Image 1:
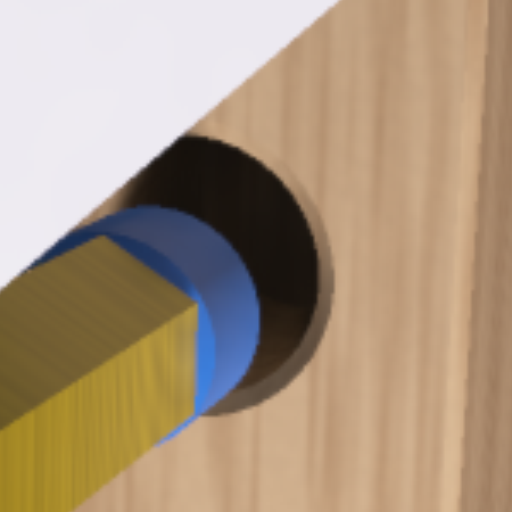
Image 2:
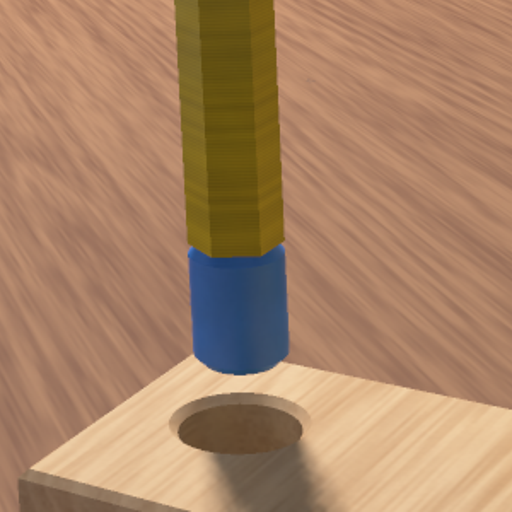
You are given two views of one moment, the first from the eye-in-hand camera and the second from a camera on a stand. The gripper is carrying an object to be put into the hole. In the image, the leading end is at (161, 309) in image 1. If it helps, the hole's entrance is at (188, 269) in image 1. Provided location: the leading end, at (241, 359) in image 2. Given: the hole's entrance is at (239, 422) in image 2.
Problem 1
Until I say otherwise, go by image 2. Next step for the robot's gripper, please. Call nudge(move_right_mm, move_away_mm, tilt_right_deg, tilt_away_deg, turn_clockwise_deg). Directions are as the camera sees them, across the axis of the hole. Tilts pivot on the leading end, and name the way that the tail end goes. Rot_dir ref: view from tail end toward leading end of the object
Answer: nudge(-0.5, -1.0, 0, 0, 0)
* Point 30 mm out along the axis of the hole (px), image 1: (39, 358)
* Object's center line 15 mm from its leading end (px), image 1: (89, 354)
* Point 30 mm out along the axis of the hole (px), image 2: (226, 144)
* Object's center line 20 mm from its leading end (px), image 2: (232, 174)
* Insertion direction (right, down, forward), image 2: [0.06, 0.98, 0.17]
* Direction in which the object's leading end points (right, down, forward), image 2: [0.06, 0.98, 0.17]
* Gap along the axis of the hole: 6.5 mm
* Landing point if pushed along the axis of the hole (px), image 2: (244, 418)
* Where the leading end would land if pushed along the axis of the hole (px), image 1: (189, 292)
